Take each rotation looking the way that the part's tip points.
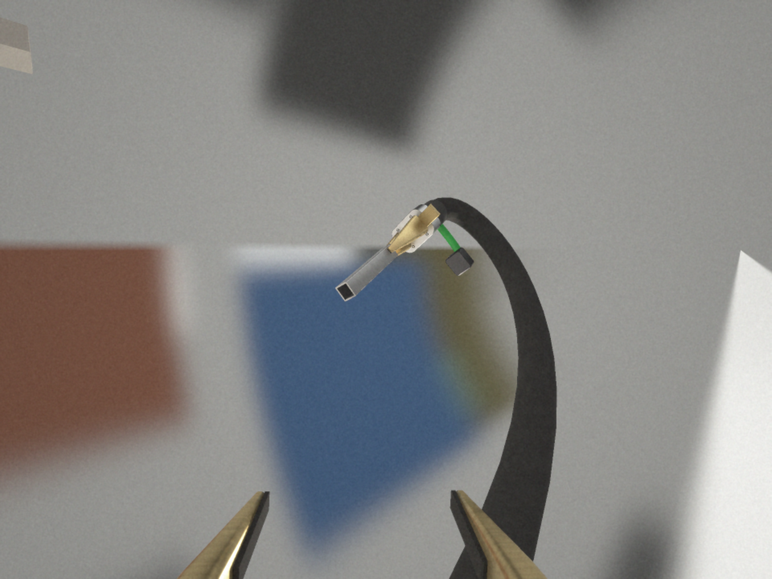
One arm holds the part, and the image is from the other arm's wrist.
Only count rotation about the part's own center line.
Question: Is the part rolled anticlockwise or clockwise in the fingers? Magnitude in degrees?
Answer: 12 degrees anticlockwise
